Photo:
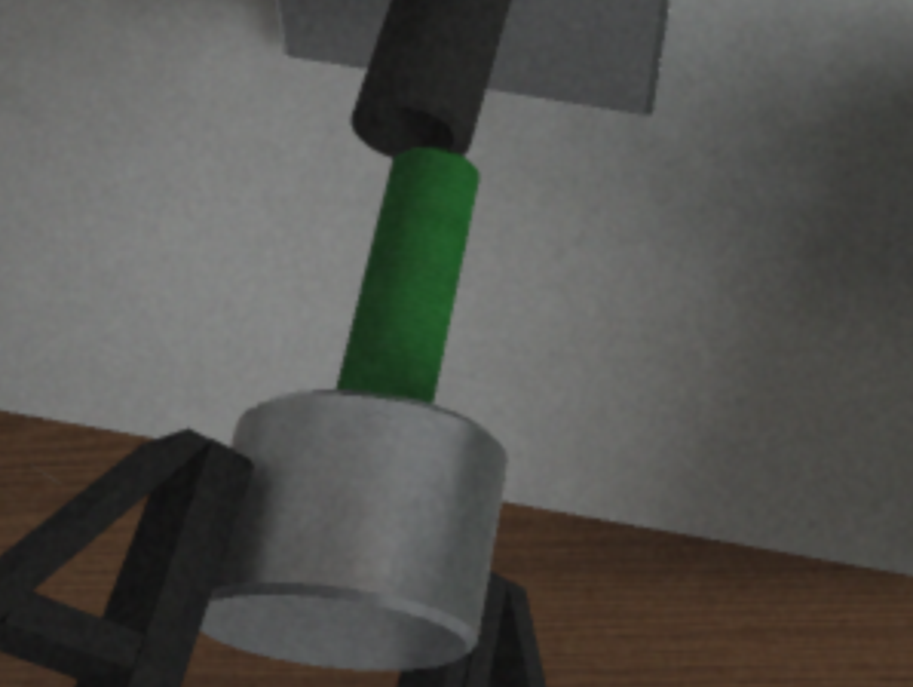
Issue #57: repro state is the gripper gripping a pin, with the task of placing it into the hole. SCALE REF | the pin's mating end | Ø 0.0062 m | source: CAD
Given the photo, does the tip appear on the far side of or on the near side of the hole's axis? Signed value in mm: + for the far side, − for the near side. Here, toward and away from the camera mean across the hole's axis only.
-3.6
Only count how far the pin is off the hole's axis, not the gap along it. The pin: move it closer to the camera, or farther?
Farther
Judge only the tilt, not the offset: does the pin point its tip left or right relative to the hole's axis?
left
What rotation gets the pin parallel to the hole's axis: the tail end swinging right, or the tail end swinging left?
left
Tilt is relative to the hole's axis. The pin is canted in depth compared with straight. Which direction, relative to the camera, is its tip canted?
Toward the camera
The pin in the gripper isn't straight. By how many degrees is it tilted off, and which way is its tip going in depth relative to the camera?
2°, tip toward the camera
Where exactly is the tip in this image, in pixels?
(437, 165)
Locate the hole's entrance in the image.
(411, 131)
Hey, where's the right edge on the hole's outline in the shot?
(453, 142)
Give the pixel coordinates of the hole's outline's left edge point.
(368, 120)
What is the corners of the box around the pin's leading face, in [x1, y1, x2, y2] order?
[400, 147, 473, 183]
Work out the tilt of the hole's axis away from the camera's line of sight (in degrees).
59 degrees
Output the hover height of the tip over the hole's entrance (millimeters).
4.2 mm
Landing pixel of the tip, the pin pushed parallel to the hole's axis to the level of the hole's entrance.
(451, 115)
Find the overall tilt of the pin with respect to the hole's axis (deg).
4 degrees
